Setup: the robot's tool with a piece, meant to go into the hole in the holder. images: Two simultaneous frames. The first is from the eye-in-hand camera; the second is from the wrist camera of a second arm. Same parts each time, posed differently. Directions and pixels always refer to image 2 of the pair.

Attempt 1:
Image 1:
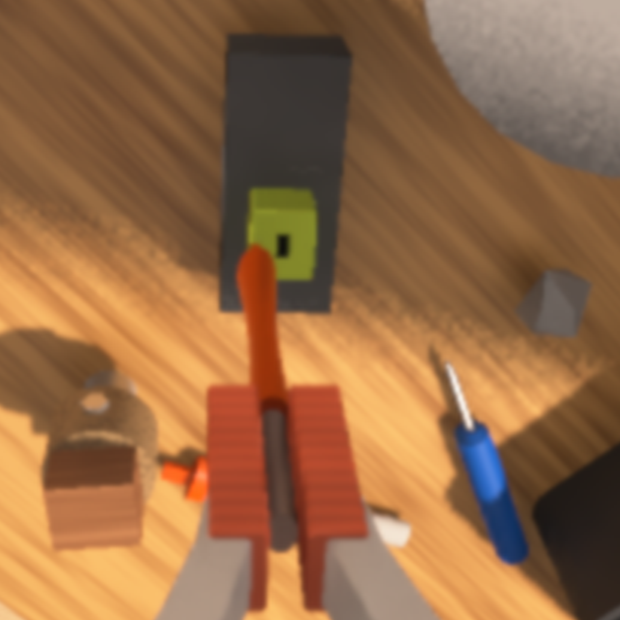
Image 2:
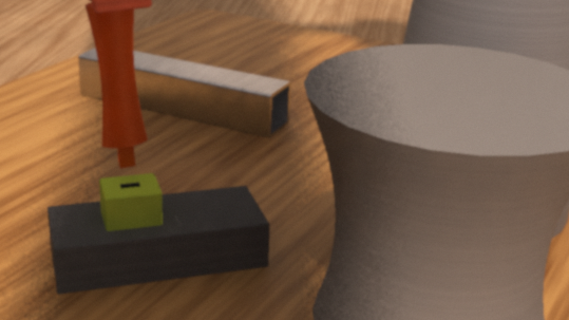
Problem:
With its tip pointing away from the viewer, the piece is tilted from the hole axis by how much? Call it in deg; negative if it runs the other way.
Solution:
0
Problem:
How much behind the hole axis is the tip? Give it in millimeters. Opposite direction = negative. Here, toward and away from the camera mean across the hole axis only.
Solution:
6
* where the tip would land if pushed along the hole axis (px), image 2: (127, 176)
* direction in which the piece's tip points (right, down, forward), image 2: [0.04, 0.90, 0.43]

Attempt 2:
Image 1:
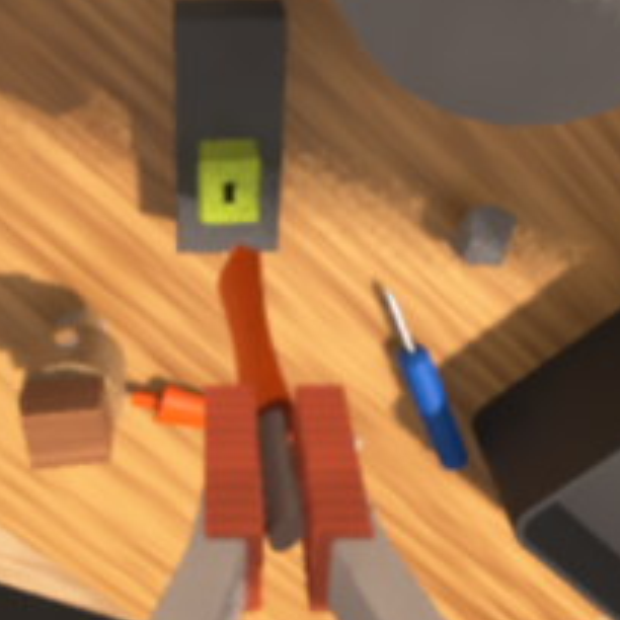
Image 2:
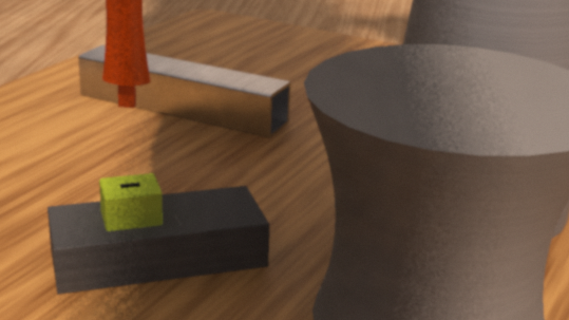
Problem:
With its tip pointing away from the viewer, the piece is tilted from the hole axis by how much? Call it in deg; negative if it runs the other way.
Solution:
3
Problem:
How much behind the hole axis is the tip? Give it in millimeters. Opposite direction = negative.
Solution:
0
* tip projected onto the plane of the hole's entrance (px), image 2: (130, 185)
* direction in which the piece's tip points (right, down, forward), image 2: [-0.03, 0.89, 0.45]

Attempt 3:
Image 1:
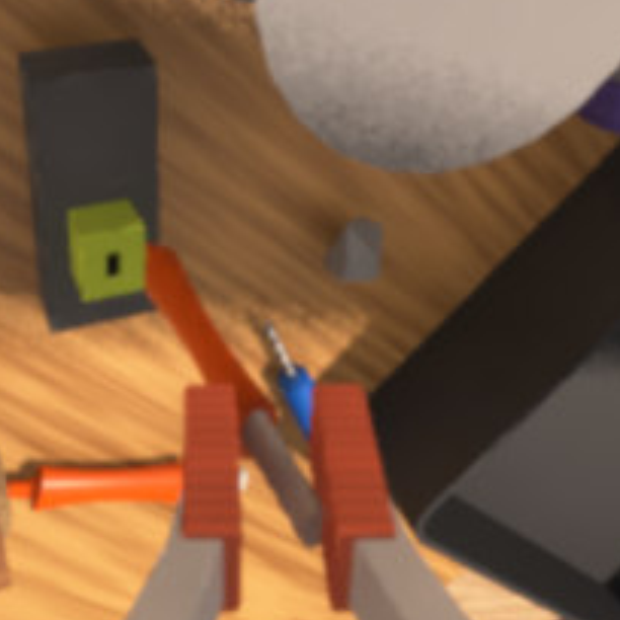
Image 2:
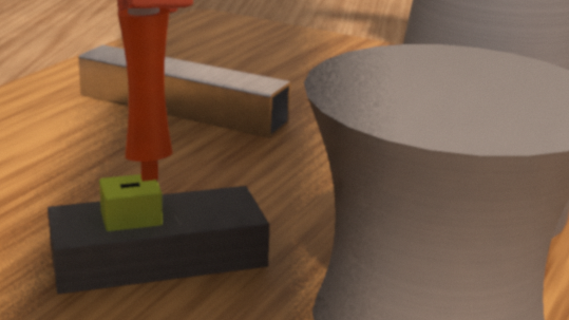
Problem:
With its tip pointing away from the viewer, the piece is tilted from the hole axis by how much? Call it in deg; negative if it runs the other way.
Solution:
3
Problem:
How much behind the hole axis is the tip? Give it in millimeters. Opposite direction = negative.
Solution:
-6
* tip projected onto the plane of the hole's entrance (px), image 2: (150, 193)
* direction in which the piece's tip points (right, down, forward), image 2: [-0.02, 0.88, 0.47]
